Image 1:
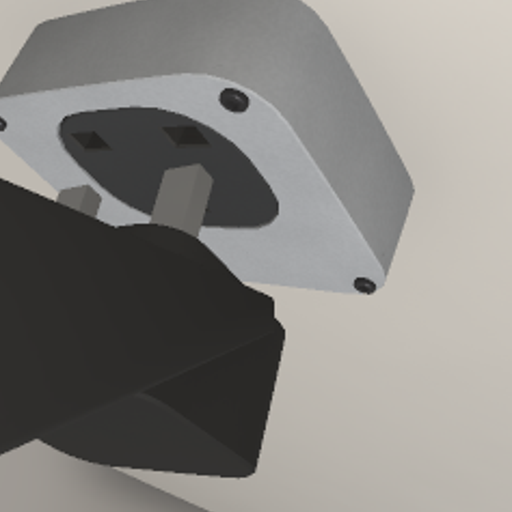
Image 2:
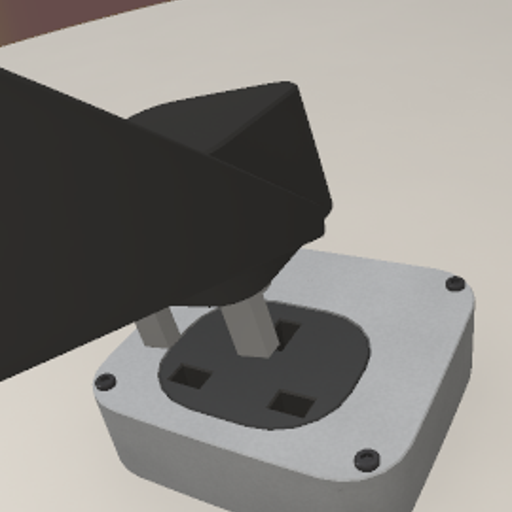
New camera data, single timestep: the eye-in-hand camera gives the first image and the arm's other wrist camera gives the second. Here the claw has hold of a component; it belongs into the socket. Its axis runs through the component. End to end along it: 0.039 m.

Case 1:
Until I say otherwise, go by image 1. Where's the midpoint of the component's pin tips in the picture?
(165, 214)

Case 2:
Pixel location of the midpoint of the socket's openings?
(164, 172)

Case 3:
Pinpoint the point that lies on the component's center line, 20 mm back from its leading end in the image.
(134, 319)

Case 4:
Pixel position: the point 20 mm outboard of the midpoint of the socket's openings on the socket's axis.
(117, 269)

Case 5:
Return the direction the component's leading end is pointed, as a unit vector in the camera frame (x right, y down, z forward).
[0.26, -0.91, 0.33]

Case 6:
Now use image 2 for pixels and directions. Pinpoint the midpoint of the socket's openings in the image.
(263, 357)

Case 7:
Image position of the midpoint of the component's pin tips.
(235, 318)

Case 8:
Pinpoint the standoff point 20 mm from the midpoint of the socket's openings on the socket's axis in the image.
(247, 273)

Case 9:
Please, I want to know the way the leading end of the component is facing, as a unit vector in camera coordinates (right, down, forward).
[0.33, 0.86, 0.39]

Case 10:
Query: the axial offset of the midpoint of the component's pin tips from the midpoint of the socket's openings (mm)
8.7

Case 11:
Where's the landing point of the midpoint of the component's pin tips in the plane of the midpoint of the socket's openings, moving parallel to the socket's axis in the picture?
(242, 352)

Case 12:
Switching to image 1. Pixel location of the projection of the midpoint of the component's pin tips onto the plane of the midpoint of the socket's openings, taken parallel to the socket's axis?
(185, 172)

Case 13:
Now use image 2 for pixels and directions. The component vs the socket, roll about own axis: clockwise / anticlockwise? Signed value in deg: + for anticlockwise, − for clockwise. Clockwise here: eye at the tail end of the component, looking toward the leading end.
0

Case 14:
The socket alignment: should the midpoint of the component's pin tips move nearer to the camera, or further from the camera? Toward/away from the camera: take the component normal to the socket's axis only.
nearer

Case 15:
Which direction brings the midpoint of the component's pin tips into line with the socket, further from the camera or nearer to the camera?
nearer

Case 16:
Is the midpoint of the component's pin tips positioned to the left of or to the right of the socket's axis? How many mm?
3.7 mm left

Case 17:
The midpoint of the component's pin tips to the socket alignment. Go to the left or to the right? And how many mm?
3.7 mm right

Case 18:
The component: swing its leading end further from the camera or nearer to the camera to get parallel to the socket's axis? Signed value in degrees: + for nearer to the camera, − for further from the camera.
-7

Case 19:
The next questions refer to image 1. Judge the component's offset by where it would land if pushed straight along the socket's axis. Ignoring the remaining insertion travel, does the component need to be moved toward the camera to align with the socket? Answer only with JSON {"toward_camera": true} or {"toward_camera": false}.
{"toward_camera": false}

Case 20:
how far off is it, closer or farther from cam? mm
closer, 3.4 mm
